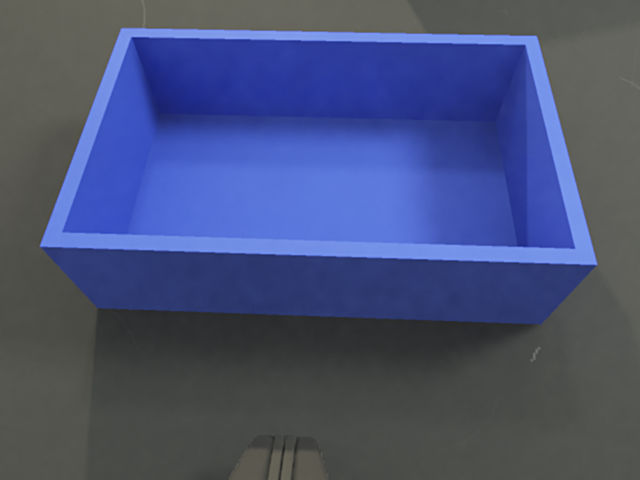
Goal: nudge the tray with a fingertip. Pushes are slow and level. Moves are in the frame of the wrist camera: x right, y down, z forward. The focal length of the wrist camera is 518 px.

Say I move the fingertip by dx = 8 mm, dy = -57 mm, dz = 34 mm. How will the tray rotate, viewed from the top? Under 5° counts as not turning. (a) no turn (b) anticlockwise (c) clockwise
a
